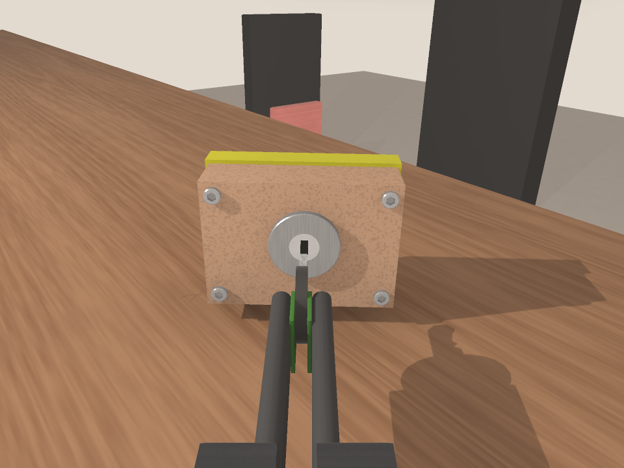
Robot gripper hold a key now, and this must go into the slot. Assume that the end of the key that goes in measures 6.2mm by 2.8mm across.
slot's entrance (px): (304, 247)
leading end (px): (303, 256)
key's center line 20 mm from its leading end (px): (302, 285)
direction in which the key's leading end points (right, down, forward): [0.00, -0.48, 0.88]
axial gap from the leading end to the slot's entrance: 9 mm
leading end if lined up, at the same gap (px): (303, 258)
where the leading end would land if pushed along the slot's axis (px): (304, 245)
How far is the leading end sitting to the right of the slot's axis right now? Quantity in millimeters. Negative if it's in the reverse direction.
0
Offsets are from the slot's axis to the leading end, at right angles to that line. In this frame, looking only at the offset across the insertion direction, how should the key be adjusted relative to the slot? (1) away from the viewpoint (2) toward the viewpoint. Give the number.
1
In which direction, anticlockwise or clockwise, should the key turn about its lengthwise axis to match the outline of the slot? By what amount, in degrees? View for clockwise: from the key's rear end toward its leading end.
1° clockwise
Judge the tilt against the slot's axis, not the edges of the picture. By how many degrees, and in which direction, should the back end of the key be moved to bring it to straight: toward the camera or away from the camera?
2°, toward the camera
